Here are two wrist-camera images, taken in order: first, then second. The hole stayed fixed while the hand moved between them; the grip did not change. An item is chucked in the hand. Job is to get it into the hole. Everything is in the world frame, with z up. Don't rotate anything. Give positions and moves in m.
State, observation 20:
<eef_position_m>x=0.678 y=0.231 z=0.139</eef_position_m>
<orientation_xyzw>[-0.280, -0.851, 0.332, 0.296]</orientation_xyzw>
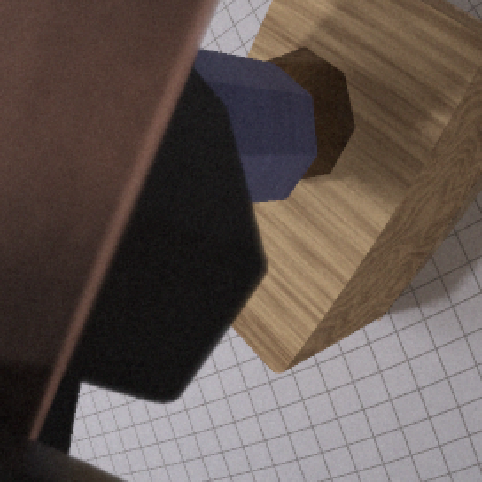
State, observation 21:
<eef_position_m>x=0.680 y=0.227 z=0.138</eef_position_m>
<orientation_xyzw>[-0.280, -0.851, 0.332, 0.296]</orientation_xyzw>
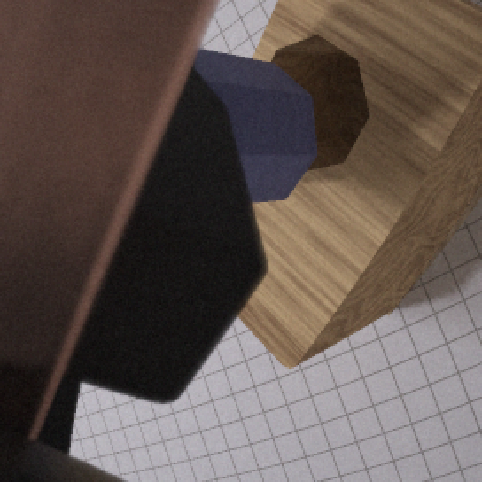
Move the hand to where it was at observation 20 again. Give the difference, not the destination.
x=-0.002 y=0.004 z=0.001
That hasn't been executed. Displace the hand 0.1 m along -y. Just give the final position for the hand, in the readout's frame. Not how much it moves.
x=0.680 y=0.127 z=0.138
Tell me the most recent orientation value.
[-0.280, -0.851, 0.332, 0.296]
